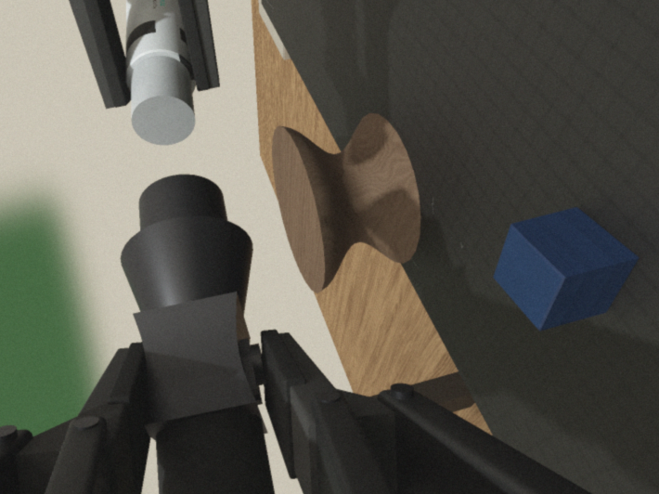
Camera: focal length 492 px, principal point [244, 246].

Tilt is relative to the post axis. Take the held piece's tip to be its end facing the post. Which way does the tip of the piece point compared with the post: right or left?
Left
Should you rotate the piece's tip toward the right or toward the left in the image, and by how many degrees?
Toward the right, 2°
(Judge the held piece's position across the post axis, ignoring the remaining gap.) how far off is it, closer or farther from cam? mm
farther, 15 mm
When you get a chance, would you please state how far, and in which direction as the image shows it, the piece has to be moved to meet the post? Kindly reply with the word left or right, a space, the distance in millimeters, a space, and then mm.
left 5 mm
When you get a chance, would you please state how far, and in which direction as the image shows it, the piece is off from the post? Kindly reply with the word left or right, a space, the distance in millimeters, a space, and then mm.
right 5 mm
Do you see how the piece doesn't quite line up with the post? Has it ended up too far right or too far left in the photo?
It's ended up too far right.
